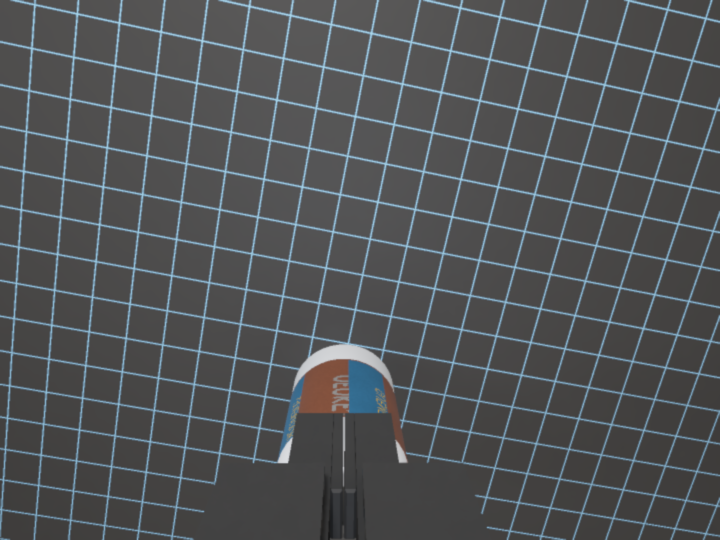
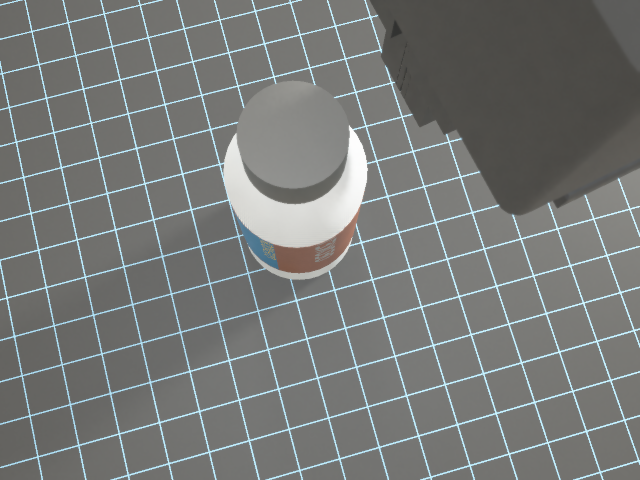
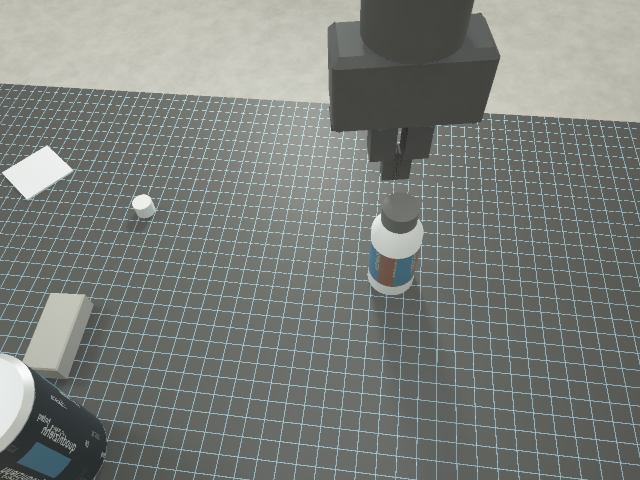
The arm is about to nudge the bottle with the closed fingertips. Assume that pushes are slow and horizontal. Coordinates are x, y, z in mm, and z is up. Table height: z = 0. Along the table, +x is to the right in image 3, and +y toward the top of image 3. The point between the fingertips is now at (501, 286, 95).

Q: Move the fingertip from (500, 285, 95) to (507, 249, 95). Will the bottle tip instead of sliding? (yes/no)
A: yes
